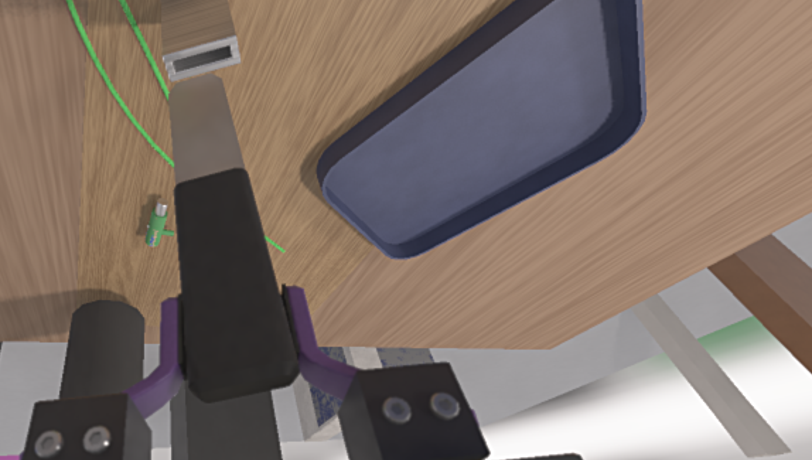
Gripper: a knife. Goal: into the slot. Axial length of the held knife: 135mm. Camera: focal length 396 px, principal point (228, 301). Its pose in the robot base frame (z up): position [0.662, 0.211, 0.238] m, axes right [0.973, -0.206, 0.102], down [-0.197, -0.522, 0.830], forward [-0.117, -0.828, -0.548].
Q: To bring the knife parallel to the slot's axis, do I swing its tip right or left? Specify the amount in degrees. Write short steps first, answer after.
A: Tip at (193, 78)
50 mm back along its center line: (205, 149)
If it were straight, that would be at (201, 156)
The difference has a component of 4.8 px right
At about 3.03 px/mm, that's 4.8 / 3.03 = 1.6 mm
Its back end leans asin(1.6 / 50) = 2° that way, so its tip points left
Answer: right, 2°
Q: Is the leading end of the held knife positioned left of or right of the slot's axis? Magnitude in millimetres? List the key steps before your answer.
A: Tip at (193, 78), slot at (202, 60)
Gap along the axis ≈ 15.7 mm
Pushed straight in, it lands at (191, 59)
Its miss has a component of 10.4 px left
Scale that way ≈ 2.36 px/mm
Offset = 10.4 / 2.36 = 4.4 mm
Answer: left, 4.4 mm
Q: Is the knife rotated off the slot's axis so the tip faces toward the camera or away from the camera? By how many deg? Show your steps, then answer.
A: If it were straight, the knife would be seen about 27° from end-on
It's seen about 24° from end-on
Its back end leans 27 - 24 = 3° toward the camera, so its tip points away from the camera
Answer: away, 3°
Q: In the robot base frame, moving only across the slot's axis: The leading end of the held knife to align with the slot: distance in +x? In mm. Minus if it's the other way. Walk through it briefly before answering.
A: Move right ≈ 4.4 mm, along [0.99, -0.15, 0.00]
Move away from the camera ≈ 0.8 mm, along [-0.15, -0.99, 0.00]
x: 4.4 × 0.99 + 0.8 × -0.15 = 4.2 mm
Answer: 4.2
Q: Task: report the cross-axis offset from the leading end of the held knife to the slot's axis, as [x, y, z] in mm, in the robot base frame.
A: [4.2, -1.4, 0.0]
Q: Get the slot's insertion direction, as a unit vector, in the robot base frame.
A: [0.00, 0.00, -1.00]
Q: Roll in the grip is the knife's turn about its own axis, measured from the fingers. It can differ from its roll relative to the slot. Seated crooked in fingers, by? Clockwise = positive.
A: -9°
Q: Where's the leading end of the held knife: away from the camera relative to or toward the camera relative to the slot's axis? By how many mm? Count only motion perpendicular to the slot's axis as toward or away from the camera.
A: toward, 0.8 mm
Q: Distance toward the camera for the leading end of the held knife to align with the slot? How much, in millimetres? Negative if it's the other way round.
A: -0.8
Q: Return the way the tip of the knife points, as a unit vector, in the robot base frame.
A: [-0.04, -0.04, -1.00]
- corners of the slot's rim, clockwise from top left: (172, 62), (230, 46), (232, 57), (175, 73)
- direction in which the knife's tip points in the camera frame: [-0.13, -0.80, 0.59]
